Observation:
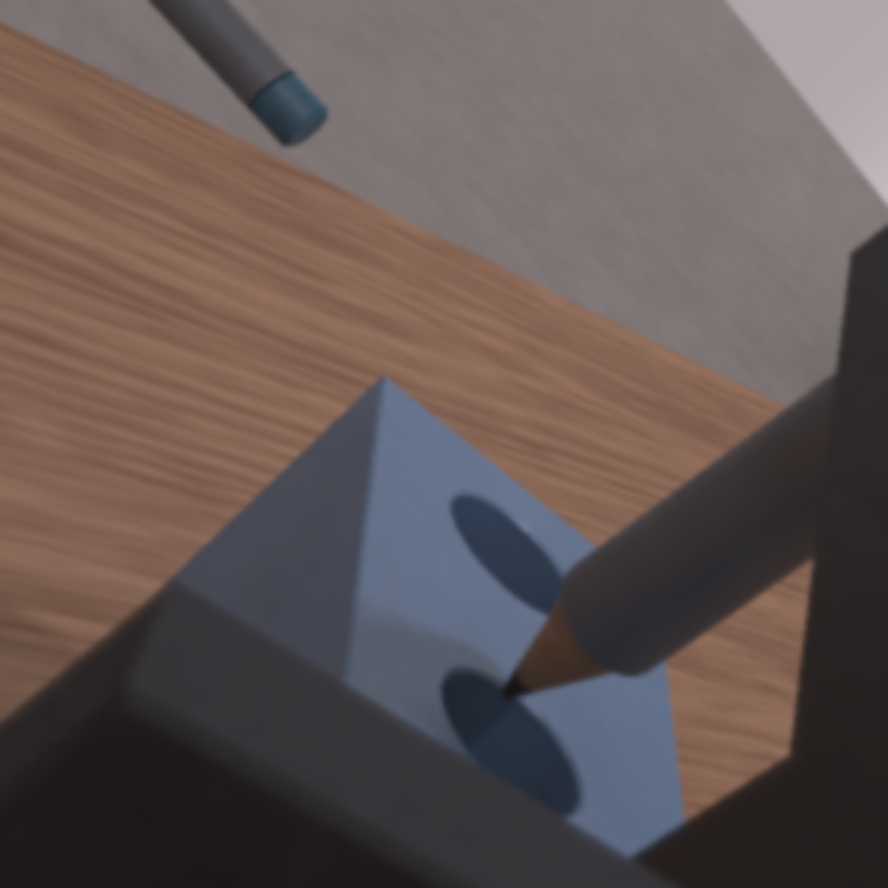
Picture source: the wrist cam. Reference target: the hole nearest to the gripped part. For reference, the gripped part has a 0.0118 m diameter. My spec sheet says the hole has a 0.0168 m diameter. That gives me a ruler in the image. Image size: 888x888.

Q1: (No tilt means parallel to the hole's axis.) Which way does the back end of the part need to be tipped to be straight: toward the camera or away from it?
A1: The back end needs to be tipped away from the camera.

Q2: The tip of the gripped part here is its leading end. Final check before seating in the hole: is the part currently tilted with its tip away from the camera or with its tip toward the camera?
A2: It is tilted with its tip 19.3° away from the camera.

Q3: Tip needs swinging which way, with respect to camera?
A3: Toward the camera.

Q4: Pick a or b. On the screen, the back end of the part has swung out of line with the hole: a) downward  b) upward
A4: a

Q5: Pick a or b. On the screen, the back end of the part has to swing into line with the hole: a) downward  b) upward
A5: b

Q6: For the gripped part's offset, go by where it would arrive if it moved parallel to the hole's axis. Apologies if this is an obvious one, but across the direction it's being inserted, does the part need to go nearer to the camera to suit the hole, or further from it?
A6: nearer

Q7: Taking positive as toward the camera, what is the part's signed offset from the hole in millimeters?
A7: -5 mm

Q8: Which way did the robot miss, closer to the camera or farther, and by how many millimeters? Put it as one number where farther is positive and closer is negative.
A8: +5 mm

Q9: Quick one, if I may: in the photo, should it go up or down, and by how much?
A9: Down, 4 mm

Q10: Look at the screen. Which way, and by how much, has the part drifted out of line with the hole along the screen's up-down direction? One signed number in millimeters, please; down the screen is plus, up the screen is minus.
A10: -4 mm
